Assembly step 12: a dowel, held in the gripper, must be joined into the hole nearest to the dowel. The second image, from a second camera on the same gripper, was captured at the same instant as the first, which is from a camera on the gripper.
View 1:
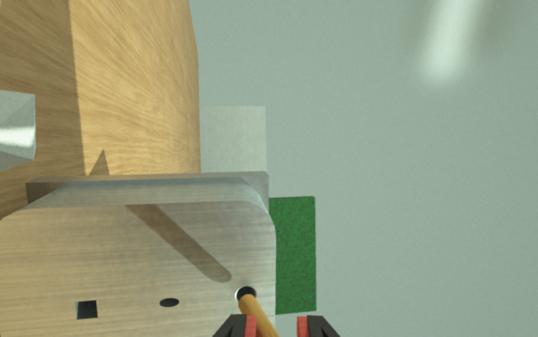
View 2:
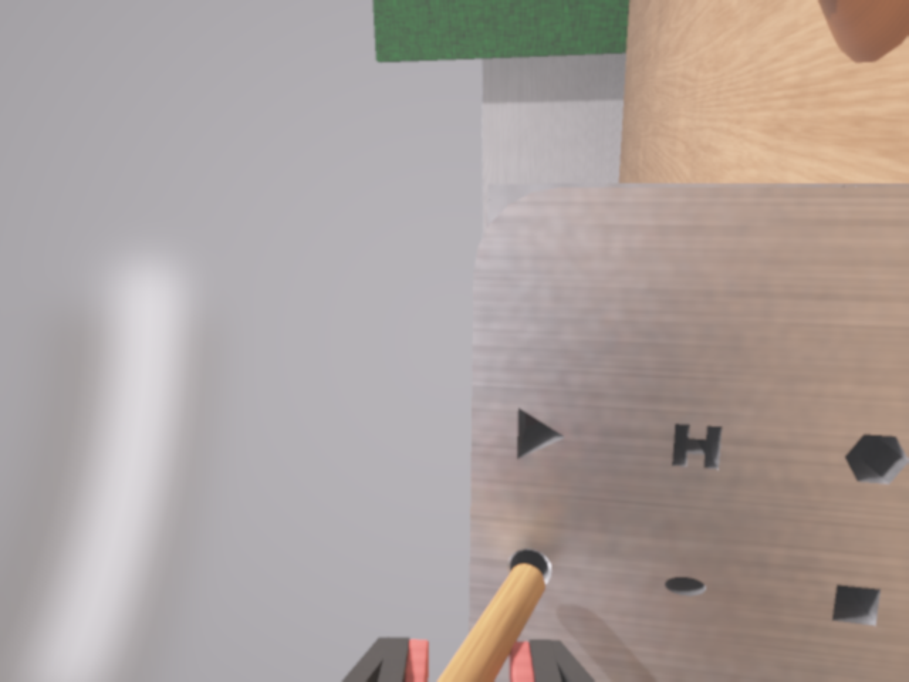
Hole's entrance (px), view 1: [246, 295]
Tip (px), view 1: [246, 302]
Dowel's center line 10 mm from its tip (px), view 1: [259, 324]
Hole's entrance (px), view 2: [529, 569]
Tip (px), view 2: [527, 581]
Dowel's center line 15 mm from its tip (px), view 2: [488, 645]
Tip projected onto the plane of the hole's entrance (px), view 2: [529, 568]
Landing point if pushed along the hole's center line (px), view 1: [245, 296]
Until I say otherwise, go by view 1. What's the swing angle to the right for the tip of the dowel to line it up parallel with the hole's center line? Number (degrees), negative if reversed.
13
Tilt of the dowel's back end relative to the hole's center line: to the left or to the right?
Right
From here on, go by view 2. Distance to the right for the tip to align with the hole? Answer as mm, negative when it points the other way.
-0.1
